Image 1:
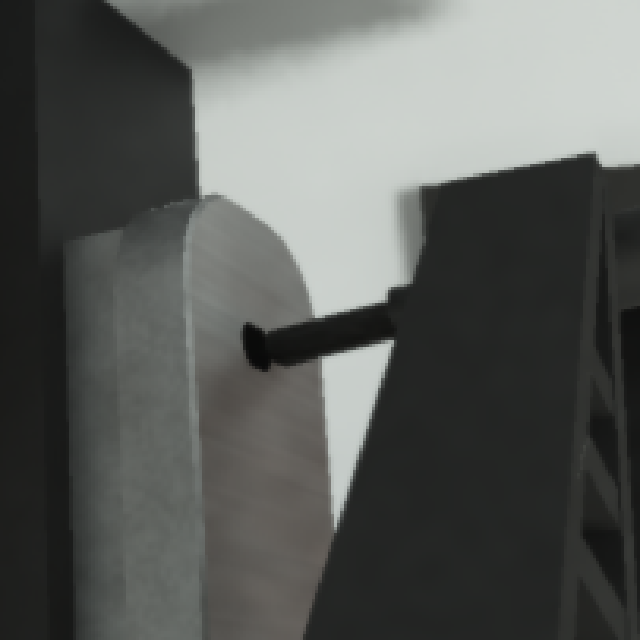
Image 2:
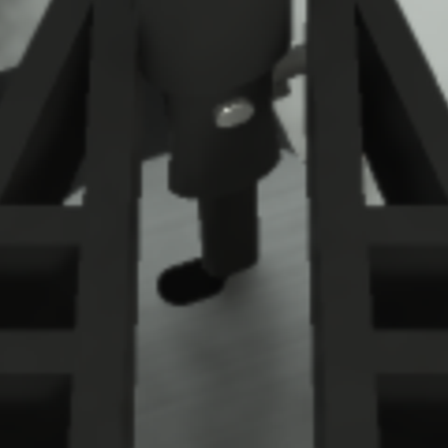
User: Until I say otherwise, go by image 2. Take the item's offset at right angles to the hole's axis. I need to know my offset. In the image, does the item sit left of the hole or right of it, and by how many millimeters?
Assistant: Right of it, 3 mm
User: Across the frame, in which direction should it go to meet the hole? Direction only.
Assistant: left
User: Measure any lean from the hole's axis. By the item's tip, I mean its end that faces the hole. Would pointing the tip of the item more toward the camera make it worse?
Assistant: Yes
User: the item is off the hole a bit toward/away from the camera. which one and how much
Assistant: away, 2 mm
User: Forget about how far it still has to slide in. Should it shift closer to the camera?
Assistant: Yes
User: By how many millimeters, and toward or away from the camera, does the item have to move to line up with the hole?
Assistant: 2 mm toward the camera.
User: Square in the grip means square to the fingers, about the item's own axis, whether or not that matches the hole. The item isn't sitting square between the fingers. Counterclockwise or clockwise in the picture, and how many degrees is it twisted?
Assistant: Counterclockwise, 23°
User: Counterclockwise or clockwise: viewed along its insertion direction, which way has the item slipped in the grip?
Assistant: It has slipped counterclockwise in the grip.
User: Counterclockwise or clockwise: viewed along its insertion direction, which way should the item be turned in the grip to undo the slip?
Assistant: It should be turned clockwise in the grip.
